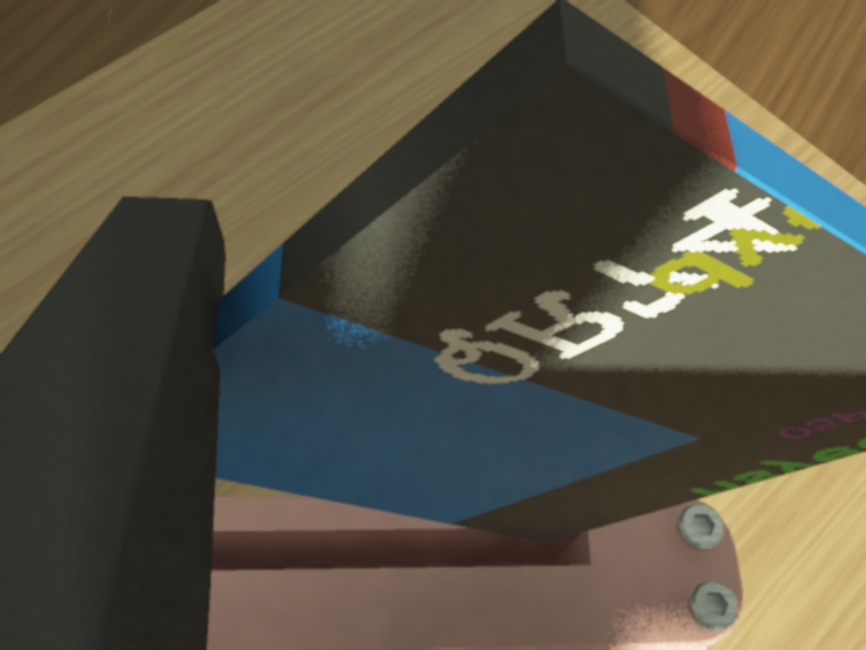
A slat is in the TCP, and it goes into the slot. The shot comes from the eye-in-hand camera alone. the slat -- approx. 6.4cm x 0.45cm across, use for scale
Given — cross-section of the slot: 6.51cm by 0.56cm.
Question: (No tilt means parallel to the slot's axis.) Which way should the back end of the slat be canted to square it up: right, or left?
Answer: It should be canted left.
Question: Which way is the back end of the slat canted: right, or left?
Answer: It's canted right.
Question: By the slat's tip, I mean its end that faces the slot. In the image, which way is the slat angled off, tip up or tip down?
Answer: Tip down
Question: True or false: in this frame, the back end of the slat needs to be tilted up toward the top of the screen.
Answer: False
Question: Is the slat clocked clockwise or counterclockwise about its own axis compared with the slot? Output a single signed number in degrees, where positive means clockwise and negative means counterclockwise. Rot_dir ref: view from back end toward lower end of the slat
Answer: 1.4
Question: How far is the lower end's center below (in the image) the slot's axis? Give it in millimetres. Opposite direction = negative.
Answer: -2.4
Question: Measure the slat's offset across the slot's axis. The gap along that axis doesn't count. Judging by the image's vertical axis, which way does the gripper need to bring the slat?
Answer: Down
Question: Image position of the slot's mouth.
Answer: (368, 548)
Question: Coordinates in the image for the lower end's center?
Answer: (353, 487)
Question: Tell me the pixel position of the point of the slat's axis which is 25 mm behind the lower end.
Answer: (490, 427)
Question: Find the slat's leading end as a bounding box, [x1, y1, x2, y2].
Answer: [84, 411, 544, 543]
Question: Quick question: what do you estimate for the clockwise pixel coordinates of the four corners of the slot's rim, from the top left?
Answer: (141, 531), (587, 527), (591, 565), (136, 571)
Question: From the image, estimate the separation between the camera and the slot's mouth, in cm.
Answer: 13.0 cm
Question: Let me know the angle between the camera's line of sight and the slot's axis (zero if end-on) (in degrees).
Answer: 11.7
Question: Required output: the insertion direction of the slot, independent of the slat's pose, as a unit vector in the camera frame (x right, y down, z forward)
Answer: [-0.07, 0.44, 0.90]
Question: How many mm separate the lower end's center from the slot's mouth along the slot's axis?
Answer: Can't tell exactly when looking along the axis: roughly 16 to 30 mm. A side view would help.
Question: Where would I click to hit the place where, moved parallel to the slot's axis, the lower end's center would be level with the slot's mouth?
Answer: (356, 532)
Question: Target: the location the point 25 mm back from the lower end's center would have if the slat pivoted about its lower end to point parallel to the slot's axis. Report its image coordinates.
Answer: (349, 416)
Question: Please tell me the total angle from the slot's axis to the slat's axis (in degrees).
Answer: 34.4
